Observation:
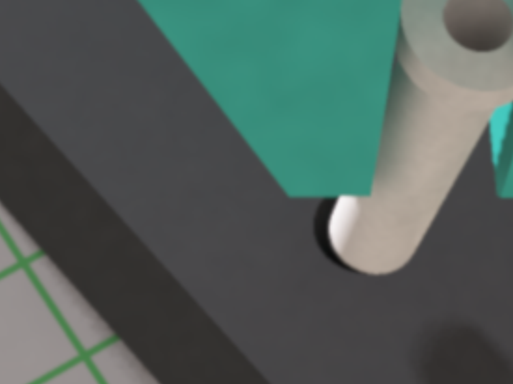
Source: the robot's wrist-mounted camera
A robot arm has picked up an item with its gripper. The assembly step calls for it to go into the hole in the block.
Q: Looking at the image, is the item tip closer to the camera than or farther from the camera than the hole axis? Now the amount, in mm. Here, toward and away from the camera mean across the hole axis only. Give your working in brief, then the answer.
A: Lower end at [373, 232], hole at [364, 227]
Gap along the axis ≈ 5.4 mm
Pushed straight in, it lands at [366, 265]
Its miss has a component of 36.9 px closer to the camera
Scale that way ≈ 11.3 px/mm
Offset = 36.9 / 11.3 = 3.3 mm
=> 3.3 mm closer
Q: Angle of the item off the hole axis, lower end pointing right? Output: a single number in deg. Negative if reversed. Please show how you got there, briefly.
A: Lower end at [373, 232]
20 mm back along its center line: [443, 90]
If it were straight, that would be at [409, 78]
The difference has a component of 35.5 px right
At about 16.09 px/mm, that's 35.5 / 16.09 = 2.2 mm
Its top leans asin(2.2 / 20) = 6° that way, so its lower end points left
=> -6
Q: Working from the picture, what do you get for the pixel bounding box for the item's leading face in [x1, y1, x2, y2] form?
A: [330, 191, 416, 273]
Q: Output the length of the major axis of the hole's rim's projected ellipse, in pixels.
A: 102
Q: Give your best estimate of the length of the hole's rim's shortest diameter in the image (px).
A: 91
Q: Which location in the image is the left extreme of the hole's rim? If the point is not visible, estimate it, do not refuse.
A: [314, 216]
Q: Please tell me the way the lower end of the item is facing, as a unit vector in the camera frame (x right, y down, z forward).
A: [-0.14, 0.23, 0.96]
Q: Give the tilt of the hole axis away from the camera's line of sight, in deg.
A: 29
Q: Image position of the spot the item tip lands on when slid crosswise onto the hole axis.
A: [371, 192]
